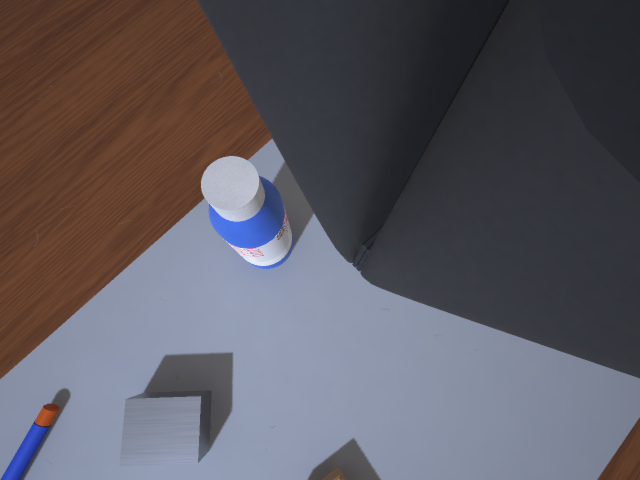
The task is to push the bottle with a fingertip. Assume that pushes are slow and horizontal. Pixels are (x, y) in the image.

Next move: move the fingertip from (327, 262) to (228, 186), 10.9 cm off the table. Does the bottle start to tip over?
Yes.
